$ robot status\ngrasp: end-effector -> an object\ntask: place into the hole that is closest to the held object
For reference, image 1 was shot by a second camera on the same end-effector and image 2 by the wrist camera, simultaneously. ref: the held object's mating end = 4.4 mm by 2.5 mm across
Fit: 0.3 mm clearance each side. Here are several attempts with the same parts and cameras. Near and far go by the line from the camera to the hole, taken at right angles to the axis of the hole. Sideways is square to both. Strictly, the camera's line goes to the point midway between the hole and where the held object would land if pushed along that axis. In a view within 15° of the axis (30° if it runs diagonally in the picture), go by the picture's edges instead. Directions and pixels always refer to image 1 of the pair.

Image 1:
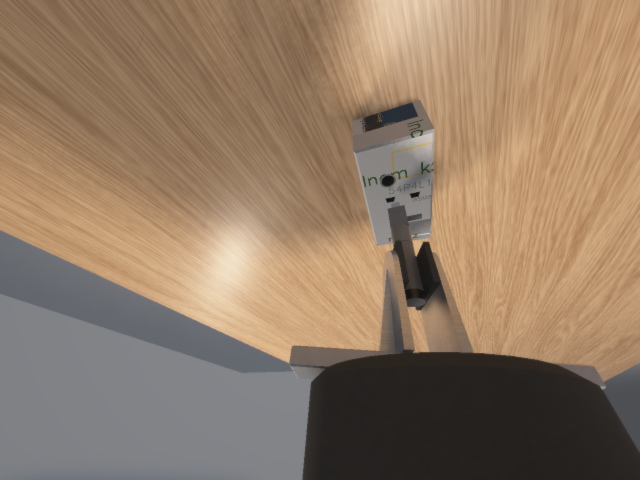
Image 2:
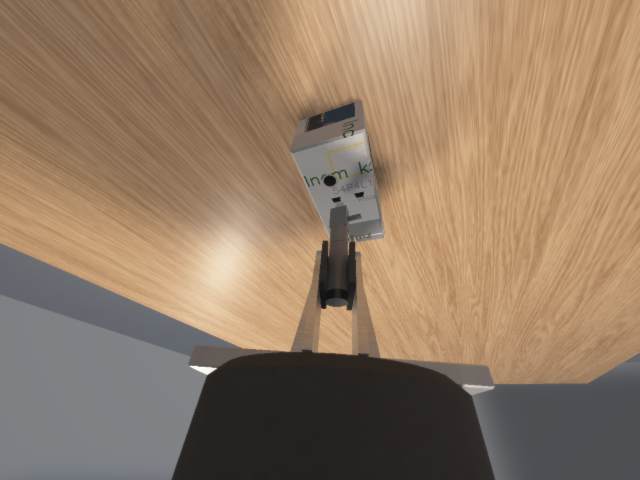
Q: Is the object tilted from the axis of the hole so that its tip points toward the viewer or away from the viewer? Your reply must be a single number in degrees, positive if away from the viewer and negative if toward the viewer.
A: 0
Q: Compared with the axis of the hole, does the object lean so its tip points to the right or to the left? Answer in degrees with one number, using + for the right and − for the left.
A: 0
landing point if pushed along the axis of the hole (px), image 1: [394, 199]

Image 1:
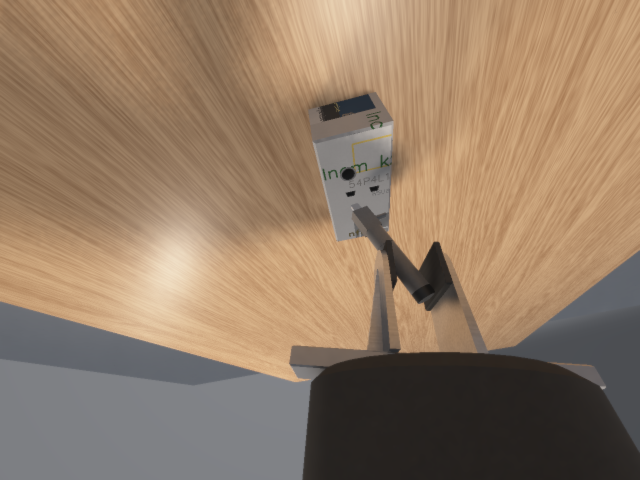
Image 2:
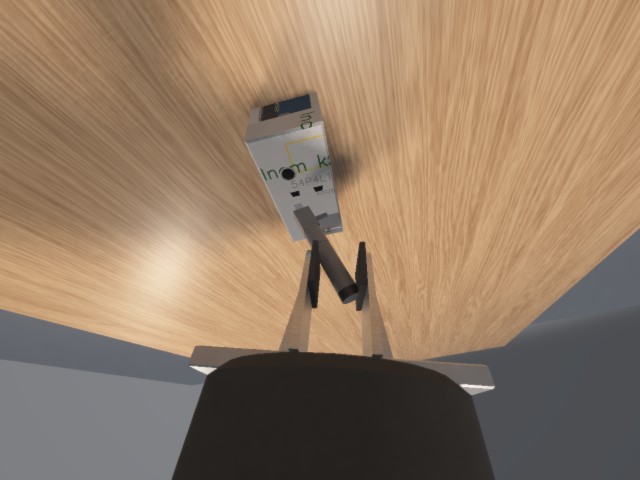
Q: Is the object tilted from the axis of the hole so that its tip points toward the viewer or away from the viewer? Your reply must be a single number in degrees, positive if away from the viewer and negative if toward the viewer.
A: -8
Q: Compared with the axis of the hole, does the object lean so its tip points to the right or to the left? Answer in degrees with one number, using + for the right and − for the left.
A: -19
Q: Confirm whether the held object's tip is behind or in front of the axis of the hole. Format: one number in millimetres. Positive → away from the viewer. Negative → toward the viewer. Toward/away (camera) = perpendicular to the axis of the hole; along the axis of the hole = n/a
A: 2.0
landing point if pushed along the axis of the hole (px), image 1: [351, 196]
